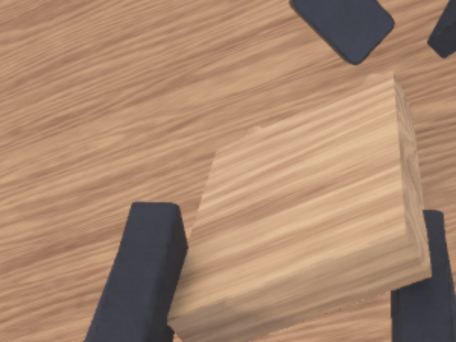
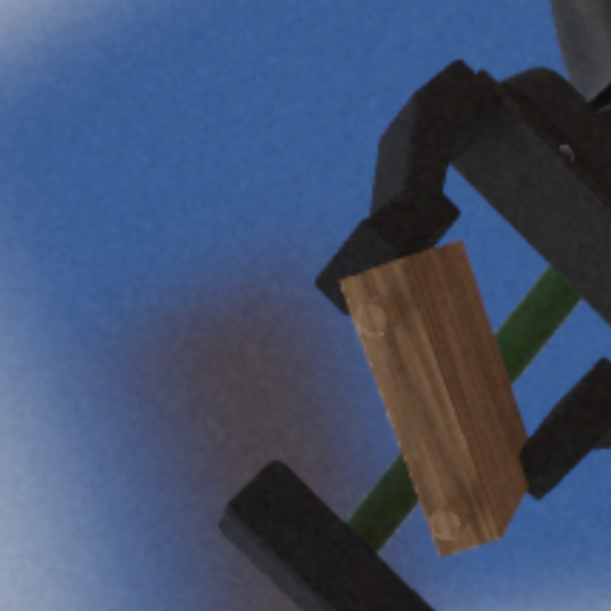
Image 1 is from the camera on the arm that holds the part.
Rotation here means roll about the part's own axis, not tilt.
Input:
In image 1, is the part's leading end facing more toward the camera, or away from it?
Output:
away

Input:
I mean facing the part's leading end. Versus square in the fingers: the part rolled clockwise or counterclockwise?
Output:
clockwise
